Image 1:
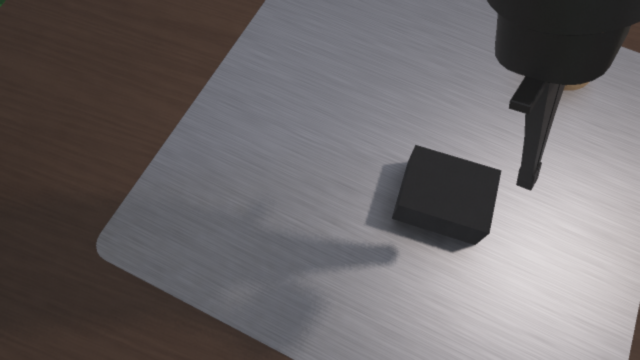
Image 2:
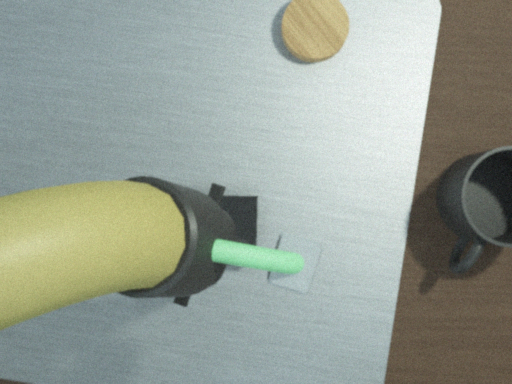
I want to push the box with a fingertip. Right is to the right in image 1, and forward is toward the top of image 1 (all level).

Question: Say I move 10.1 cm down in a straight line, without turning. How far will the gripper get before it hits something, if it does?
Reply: About 7.5 cm
